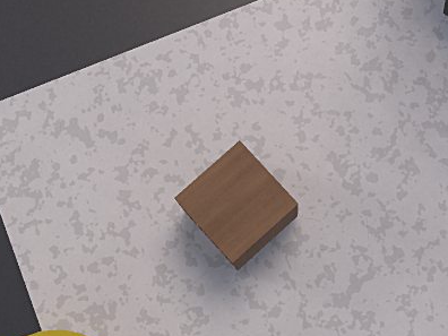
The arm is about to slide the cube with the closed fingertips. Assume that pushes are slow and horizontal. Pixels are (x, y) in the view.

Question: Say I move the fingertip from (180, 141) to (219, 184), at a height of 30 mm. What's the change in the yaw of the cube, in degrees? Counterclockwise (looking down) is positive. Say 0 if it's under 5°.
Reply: 0
